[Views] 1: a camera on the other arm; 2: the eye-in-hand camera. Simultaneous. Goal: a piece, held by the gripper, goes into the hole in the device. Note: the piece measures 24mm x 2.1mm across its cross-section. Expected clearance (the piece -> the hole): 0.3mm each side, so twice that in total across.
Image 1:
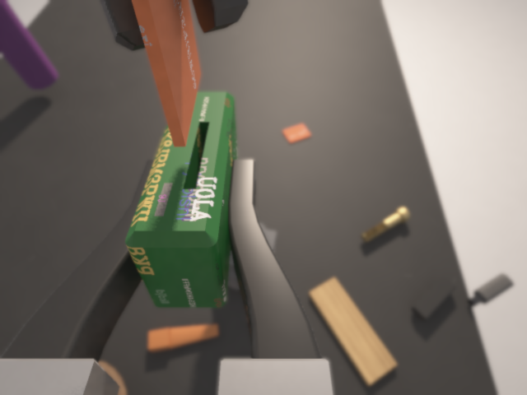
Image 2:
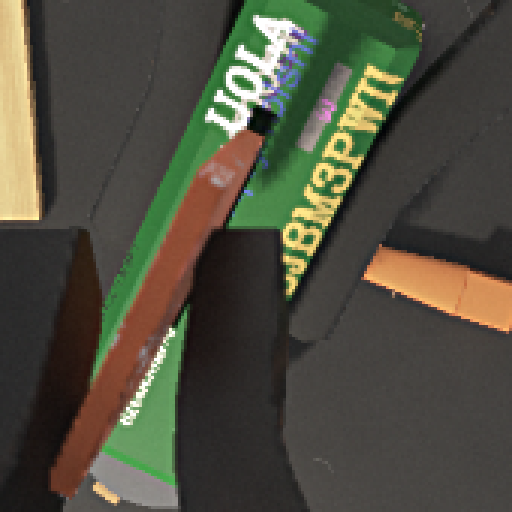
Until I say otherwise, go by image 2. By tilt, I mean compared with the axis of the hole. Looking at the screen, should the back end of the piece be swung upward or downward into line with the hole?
downward

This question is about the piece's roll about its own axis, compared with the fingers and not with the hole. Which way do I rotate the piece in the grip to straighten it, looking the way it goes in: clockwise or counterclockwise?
counterclockwise

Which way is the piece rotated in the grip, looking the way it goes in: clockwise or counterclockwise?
clockwise

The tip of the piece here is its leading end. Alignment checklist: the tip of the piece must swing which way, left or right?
right

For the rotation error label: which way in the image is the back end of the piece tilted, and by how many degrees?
Right, 3°
